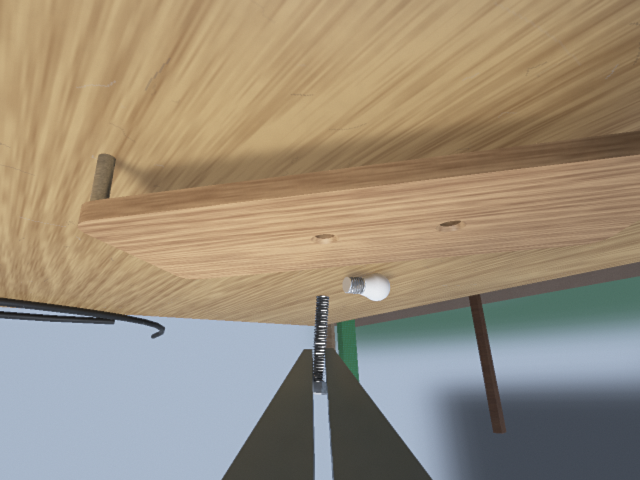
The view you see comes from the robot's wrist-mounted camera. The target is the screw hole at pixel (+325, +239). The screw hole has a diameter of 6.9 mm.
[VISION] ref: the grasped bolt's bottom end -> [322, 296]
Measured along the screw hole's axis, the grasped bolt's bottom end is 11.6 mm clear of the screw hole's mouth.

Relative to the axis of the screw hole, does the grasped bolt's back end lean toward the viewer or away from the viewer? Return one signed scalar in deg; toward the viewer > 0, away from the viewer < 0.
0
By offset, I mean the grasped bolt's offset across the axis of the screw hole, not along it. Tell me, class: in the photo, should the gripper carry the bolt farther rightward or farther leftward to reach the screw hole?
It should carry it farther rightward.
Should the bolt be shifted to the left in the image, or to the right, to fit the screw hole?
It should be shifted to the right.
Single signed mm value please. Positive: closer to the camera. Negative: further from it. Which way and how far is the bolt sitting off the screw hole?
-41
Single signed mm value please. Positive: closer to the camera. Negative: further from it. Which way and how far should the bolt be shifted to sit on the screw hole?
41
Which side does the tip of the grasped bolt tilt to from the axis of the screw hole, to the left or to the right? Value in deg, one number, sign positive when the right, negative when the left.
6
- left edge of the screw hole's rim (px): [315, 239]
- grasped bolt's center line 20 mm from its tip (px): [319, 344]
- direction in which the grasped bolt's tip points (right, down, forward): [0.07, -0.94, 0.34]
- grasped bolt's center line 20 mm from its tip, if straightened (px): [325, 344]
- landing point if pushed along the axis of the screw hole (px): [321, 270]
